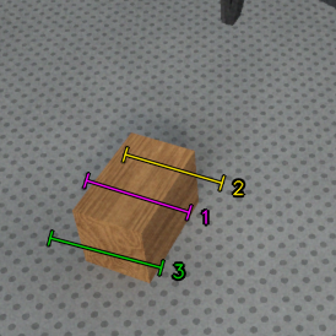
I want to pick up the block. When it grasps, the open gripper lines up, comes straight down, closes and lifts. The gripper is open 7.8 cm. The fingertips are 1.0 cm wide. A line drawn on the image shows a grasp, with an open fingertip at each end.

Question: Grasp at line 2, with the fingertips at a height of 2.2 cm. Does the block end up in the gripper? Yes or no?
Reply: No
